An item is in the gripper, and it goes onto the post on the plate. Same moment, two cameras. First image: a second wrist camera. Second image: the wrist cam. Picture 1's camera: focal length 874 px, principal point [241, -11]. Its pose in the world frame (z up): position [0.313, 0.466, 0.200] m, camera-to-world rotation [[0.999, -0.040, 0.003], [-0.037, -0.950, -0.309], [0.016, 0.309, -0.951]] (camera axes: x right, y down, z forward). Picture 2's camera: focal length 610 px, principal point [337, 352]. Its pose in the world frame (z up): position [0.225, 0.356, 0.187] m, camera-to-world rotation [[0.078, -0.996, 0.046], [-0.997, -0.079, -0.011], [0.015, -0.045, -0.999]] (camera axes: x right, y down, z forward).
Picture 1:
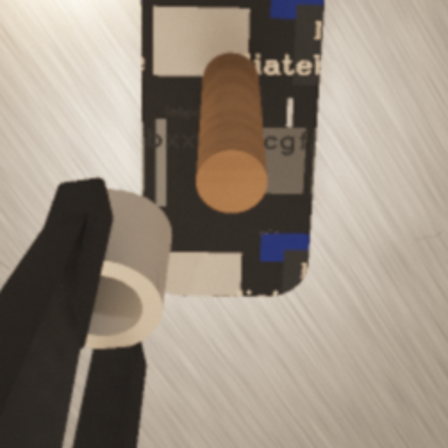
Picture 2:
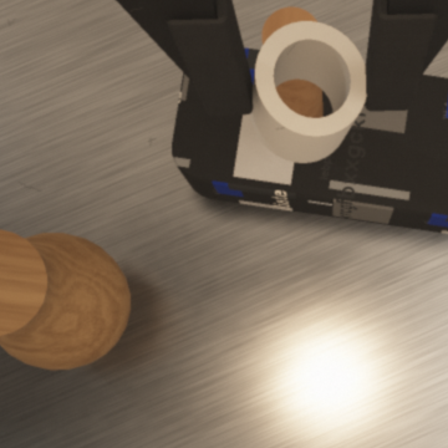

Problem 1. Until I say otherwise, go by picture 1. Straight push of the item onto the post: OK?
No. Tilt the item's tail end 11° closer to the camera, pivoting on its leading end. Move the item 22.7 mm right and 8.0 mm closer to the camera. Then slide it straight on.
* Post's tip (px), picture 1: [231, 181]
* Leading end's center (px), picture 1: [114, 231]
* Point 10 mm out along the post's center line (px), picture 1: [232, 208]
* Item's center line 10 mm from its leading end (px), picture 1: [106, 269]
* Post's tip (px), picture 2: [291, 35]
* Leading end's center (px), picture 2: [300, 113]
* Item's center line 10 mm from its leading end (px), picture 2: [306, 96]
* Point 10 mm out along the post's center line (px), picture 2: [288, 11]
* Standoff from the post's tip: 9.6 mm
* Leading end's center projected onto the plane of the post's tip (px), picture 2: [301, 130]
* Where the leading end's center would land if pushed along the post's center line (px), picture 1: [119, 205]
